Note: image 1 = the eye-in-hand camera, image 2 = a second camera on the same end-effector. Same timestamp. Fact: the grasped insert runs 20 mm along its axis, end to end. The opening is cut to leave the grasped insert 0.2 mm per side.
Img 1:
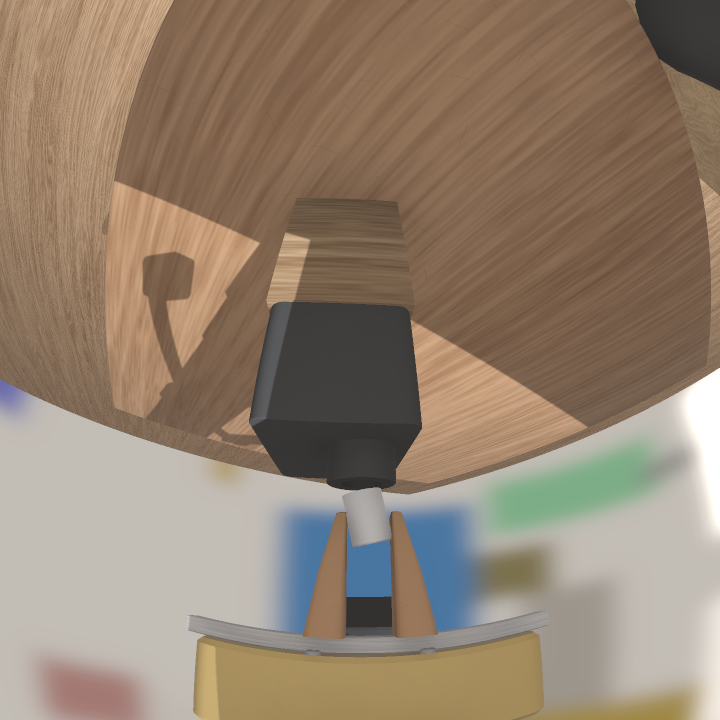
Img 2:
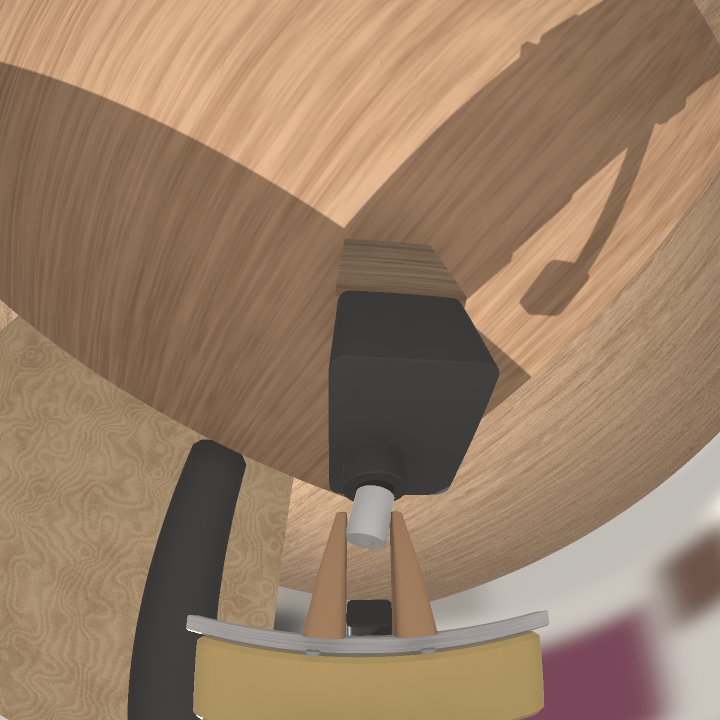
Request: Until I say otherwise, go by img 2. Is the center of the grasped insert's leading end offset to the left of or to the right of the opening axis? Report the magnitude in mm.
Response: 0 mm

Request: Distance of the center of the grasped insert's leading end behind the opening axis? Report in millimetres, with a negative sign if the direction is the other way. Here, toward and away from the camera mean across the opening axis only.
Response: -1

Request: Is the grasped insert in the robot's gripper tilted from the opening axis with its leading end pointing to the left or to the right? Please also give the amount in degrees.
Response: 12 deg right

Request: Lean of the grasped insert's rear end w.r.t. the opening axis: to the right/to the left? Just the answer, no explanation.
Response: left
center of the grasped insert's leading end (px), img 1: (361, 493)
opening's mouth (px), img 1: (361, 484)
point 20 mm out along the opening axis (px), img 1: (361, 537)
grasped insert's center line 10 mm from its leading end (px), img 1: (367, 518)
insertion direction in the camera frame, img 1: [0.00, -0.83, 0.56]
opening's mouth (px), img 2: (374, 490)
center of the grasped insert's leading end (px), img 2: (375, 495)
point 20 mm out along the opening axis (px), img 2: (376, 536)
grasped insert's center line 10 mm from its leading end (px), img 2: (370, 518)
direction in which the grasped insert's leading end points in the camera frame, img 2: [0.21, -0.57, 0.80]
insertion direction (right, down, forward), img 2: [0.00, -0.58, 0.81]
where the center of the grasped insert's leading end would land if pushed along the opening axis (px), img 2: (374, 489)
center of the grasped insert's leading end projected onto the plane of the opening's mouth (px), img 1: (361, 485)
